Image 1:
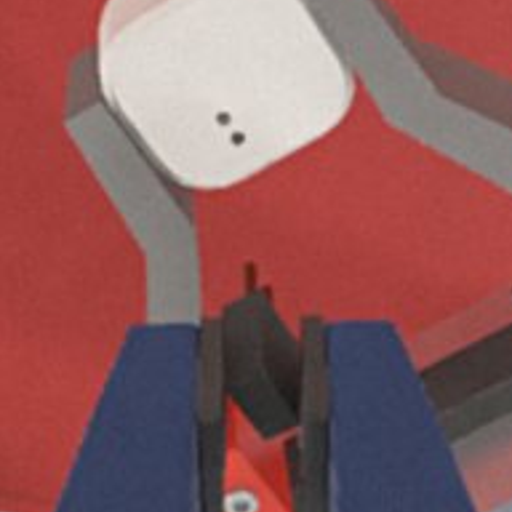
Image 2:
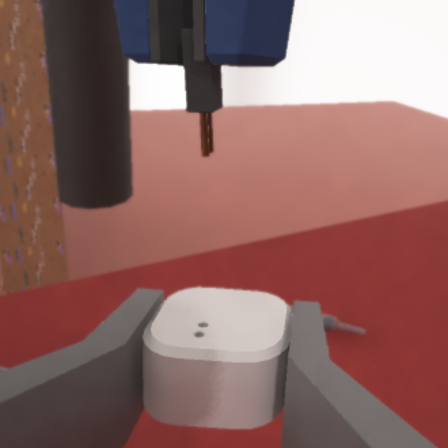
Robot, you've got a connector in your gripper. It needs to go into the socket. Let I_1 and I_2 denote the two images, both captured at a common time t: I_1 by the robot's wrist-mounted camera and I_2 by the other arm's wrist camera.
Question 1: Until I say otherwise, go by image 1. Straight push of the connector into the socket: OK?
Not yet. Tilt the connector's rear end 4° to the right, pivoting on its tip. Then push it straight in.

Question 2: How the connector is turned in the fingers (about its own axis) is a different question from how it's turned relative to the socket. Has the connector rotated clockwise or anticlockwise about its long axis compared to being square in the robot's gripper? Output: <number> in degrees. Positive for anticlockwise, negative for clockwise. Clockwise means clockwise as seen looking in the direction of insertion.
29
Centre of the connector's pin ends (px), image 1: [258, 278]
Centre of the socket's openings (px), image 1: [230, 129]
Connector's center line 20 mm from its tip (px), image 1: [263, 400]
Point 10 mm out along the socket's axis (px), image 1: [237, 166]
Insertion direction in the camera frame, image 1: [-0.09, -0.64, 0.76]
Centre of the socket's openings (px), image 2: [201, 329]
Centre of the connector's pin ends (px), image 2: [207, 154]
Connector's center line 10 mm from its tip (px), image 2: [204, 97]
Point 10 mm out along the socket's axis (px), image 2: [202, 282]
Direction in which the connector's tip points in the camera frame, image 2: [-0.01, 0.96, 0.27]
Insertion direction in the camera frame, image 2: [-0.09, 0.96, 0.27]
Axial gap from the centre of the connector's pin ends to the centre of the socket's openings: 35.0 mm
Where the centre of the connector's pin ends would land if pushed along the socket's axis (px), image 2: [202, 328]
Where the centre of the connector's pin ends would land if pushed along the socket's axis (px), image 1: [232, 127]

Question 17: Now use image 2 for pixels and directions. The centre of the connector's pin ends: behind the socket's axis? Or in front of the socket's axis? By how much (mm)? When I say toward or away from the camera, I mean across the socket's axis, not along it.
Behind, 0.1 mm

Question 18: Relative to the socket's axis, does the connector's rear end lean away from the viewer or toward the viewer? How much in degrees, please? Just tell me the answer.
Away, 1°
